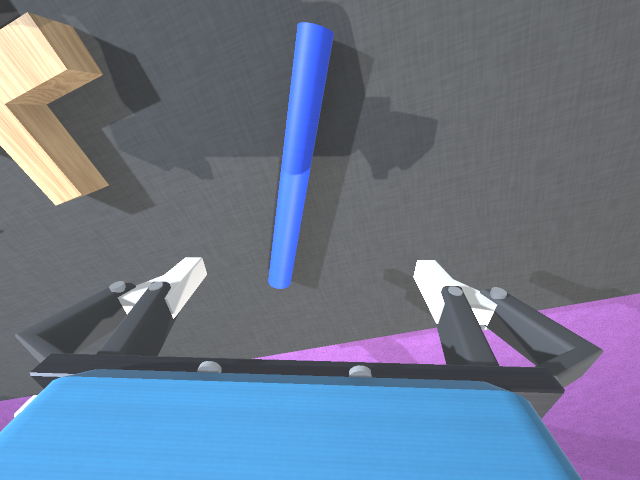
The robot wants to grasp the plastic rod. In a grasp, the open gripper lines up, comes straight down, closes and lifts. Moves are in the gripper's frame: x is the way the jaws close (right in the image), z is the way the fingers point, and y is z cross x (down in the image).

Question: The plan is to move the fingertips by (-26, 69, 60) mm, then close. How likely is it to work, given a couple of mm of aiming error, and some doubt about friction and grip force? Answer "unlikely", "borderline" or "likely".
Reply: unlikely

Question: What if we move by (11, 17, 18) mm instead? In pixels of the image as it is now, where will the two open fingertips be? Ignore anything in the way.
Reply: (246, 272) and (419, 275)

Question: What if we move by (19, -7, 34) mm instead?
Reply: (260, 223) and (432, 224)

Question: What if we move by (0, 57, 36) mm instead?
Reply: (247, 301) and (384, 303)

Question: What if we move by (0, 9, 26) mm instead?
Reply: (228, 253) and (398, 254)

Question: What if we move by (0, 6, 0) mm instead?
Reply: (207, 276) and (412, 279)

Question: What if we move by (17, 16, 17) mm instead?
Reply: (254, 271) and (430, 273)

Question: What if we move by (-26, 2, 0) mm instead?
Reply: (153, 268) and (358, 271)
